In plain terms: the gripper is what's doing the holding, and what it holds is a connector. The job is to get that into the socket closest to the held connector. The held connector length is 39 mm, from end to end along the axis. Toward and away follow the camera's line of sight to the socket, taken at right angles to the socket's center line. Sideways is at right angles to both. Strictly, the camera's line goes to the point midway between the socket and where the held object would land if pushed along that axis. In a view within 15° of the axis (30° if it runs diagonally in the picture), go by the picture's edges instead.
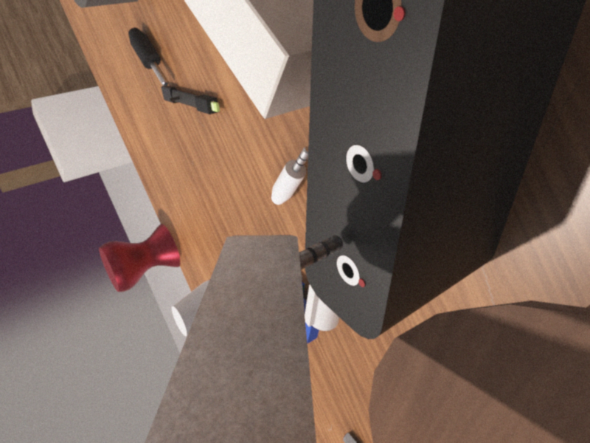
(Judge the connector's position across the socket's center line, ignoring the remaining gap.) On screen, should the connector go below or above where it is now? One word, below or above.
below
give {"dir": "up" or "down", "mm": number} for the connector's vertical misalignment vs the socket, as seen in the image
{"dir": "up", "mm": 6.7}
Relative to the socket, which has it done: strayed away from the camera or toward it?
toward
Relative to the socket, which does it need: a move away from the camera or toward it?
away
